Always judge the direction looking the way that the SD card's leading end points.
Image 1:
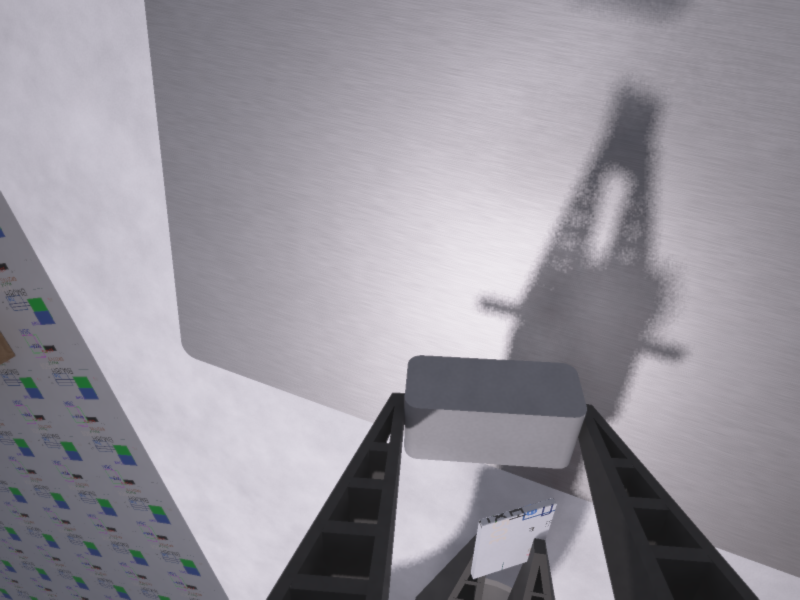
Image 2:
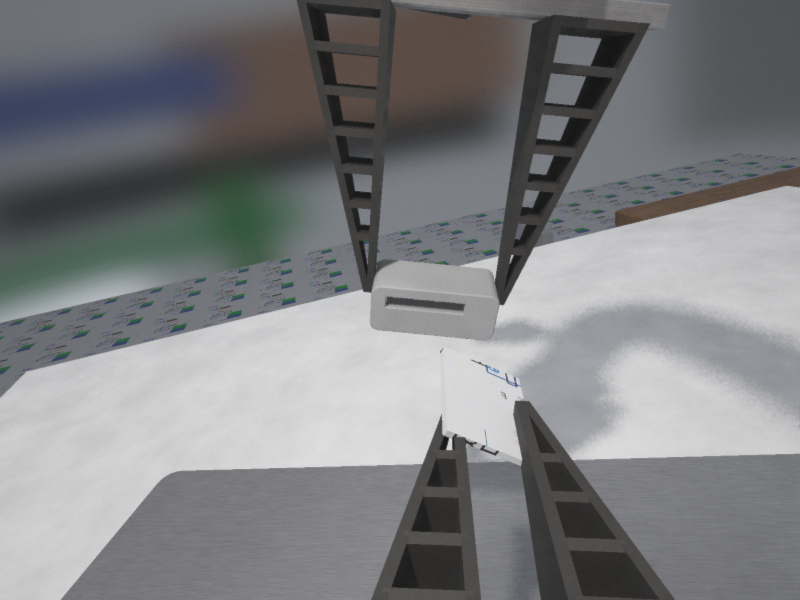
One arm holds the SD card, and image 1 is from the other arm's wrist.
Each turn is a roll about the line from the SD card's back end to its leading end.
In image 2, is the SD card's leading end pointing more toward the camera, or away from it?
away

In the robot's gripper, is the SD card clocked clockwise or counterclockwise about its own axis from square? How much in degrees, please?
27 degrees clockwise

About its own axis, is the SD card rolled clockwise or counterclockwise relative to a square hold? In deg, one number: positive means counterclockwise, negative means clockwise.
-27
